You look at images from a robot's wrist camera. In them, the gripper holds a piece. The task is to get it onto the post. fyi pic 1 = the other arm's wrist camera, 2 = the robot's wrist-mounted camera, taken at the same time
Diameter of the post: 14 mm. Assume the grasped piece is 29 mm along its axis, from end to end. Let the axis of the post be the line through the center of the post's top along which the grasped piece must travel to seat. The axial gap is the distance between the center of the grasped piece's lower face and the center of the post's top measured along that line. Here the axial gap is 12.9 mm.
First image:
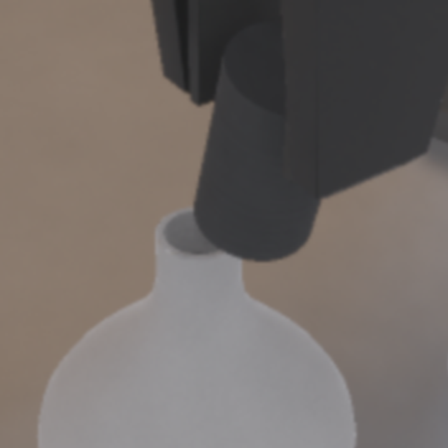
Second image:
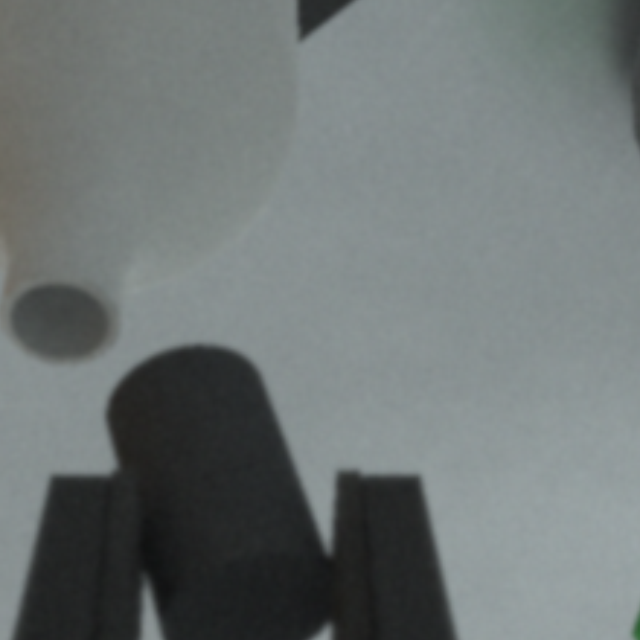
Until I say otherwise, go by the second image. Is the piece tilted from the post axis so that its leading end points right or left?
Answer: Left
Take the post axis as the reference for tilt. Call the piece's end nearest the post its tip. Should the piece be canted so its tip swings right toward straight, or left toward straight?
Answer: Right
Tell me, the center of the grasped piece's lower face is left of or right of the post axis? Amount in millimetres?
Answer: 15 mm right
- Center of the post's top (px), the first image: (199, 232)
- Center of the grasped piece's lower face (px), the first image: (253, 215)
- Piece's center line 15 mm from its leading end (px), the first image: (271, 145)
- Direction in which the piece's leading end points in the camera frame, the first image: [-0.19, 0.58, 0.79]
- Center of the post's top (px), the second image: (60, 322)
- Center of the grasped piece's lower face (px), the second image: (185, 404)
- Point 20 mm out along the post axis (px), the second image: (43, 448)
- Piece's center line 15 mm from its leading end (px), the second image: (217, 505)
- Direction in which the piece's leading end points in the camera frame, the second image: [-0.24, -0.74, 0.63]
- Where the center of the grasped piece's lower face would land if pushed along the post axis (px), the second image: (188, 326)
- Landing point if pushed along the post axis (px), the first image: (250, 282)
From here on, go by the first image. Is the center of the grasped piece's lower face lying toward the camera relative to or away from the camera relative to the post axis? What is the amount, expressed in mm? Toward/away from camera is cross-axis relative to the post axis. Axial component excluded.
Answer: 12 mm toward
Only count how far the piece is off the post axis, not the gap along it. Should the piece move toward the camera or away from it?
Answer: away
